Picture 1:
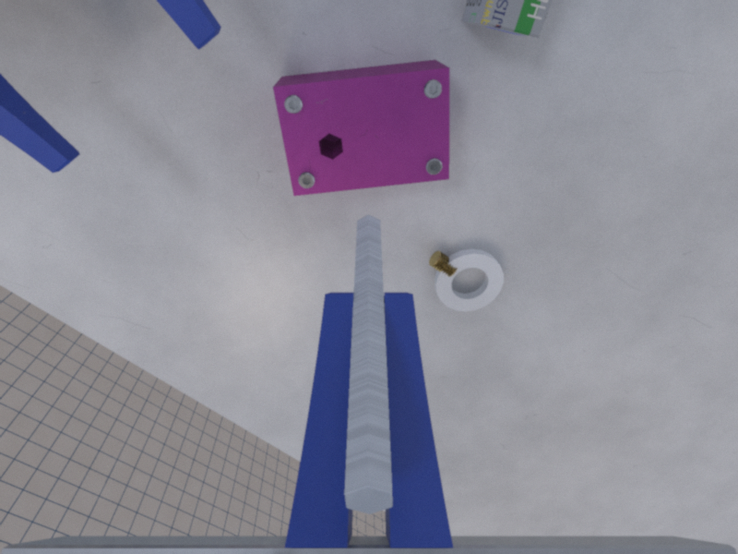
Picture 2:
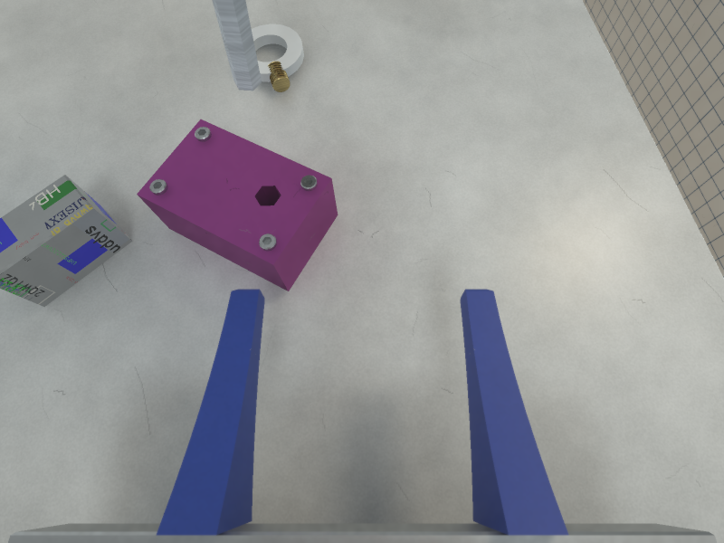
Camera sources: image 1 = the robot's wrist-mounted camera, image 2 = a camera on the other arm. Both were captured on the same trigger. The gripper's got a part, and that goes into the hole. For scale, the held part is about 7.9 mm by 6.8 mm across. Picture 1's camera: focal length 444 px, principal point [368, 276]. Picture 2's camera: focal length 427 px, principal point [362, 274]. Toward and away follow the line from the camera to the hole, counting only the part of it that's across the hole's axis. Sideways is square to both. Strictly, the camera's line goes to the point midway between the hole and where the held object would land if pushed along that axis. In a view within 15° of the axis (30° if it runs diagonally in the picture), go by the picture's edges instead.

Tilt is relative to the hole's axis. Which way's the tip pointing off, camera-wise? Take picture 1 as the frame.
Toward the camera.

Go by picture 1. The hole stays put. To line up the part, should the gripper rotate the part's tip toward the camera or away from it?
Rotate the tip 4° away from the camera.

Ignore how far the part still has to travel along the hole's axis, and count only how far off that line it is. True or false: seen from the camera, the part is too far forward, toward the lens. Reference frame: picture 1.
False

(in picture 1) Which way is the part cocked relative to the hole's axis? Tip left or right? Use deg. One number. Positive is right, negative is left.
3

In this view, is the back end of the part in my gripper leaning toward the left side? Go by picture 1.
Yes

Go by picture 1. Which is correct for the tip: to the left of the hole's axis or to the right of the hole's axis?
Right

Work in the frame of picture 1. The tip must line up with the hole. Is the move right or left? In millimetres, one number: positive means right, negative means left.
-11
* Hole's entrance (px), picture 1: [331, 146]
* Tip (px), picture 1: [368, 225]
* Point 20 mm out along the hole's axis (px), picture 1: [329, 165]
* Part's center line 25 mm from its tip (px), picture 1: [368, 275]
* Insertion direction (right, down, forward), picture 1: [-0.05, -0.52, 0.85]
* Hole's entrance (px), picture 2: [267, 195]
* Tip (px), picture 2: [248, 82]
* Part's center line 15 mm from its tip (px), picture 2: [236, 33]
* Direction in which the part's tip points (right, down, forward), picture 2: [-0.05, 0.40, 0.91]
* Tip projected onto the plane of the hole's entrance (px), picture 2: [271, 148]
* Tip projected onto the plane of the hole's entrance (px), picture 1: [364, 191]
